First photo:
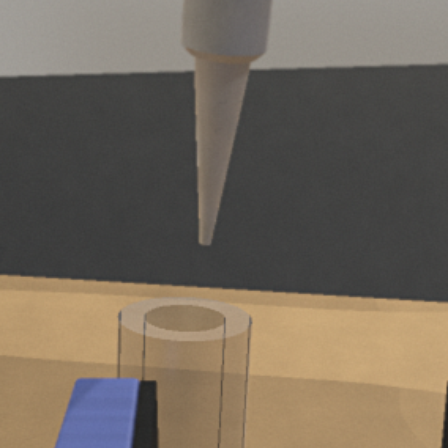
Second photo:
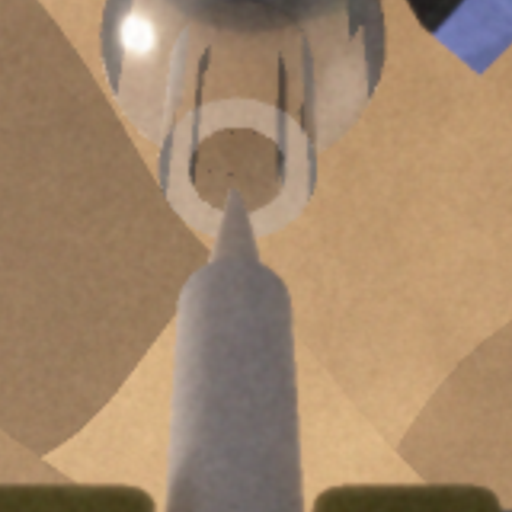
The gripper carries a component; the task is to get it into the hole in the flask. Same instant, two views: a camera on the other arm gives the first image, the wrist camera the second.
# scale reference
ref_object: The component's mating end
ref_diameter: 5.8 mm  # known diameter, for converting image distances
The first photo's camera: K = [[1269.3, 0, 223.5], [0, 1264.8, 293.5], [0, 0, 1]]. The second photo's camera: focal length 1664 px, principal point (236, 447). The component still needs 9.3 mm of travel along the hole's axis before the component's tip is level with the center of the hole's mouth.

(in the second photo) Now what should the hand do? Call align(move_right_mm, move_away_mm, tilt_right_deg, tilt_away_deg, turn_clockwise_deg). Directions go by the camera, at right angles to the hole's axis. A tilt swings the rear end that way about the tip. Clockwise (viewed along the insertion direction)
align(0.2, 2.8, -1, 6, 0)
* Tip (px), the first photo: (205, 243)
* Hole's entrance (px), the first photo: (185, 317)
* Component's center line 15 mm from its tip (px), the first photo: (218, 107)
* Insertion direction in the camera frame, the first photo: [-0.05, 0.95, 0.31]
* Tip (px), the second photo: (234, 194)
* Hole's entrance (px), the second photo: (237, 171)
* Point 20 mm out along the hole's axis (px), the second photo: (232, 287)
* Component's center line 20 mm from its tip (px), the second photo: (234, 300)
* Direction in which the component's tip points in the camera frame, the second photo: [0.00, -0.54, 0.84]
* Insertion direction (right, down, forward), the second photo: [0.02, -0.62, 0.78]
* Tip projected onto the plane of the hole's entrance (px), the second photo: (237, 143)
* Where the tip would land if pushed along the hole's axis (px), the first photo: (201, 325)
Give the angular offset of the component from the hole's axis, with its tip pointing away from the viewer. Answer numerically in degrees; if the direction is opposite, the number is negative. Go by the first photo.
5
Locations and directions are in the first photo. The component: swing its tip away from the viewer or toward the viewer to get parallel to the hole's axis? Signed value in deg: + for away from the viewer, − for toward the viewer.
-5
